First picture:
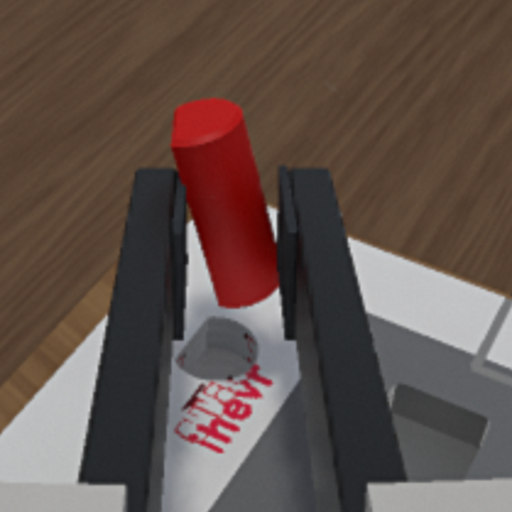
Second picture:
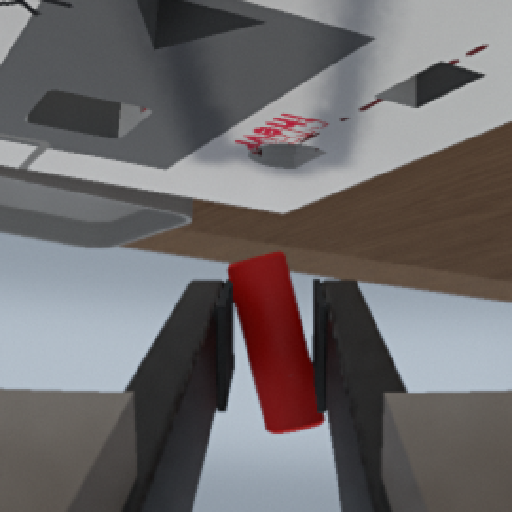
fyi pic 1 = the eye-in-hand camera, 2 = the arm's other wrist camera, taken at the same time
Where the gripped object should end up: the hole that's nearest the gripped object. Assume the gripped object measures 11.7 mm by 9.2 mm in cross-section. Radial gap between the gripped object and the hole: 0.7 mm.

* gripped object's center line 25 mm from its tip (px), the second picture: (301, 415)
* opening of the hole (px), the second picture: (288, 156)
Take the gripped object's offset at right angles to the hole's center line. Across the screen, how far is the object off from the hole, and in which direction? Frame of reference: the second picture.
3 mm to the left
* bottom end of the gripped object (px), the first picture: (243, 285)
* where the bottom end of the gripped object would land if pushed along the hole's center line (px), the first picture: (237, 368)
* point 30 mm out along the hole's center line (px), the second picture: (281, 342)
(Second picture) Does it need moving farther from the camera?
Yes.
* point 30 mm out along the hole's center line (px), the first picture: (222, 196)
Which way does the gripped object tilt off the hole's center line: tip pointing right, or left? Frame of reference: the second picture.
left
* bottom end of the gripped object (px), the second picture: (262, 256)
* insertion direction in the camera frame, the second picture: [0.04, -0.97, 0.23]
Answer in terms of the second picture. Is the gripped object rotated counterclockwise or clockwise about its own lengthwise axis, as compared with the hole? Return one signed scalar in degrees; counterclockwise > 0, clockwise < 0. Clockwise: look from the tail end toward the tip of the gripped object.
29
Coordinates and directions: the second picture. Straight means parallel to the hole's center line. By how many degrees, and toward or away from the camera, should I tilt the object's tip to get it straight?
9 degrees, away from the camera.
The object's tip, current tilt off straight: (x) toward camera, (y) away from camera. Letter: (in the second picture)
x
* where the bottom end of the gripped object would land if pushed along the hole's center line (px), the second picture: (267, 148)
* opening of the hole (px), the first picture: (214, 348)
